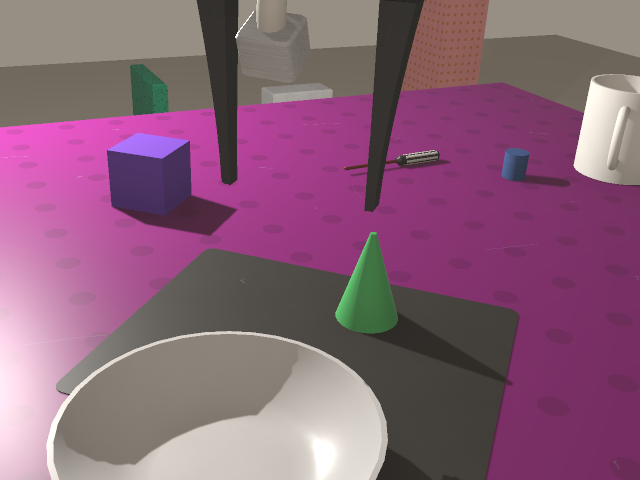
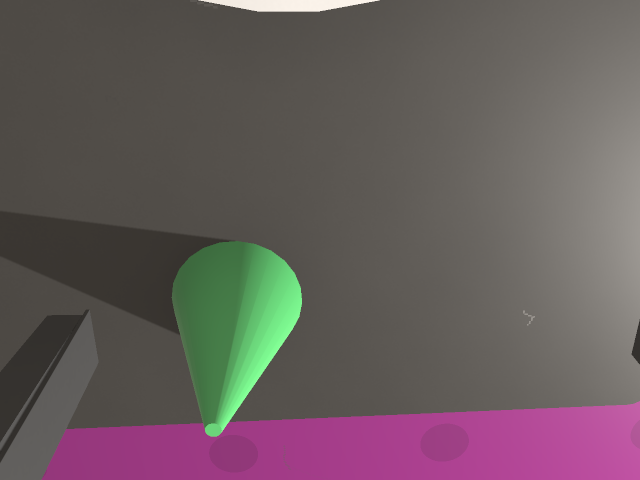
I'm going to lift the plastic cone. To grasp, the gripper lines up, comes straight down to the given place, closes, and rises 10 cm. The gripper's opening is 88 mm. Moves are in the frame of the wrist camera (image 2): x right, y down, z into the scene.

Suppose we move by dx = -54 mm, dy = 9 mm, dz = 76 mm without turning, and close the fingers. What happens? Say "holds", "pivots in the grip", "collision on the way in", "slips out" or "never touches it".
never touches it
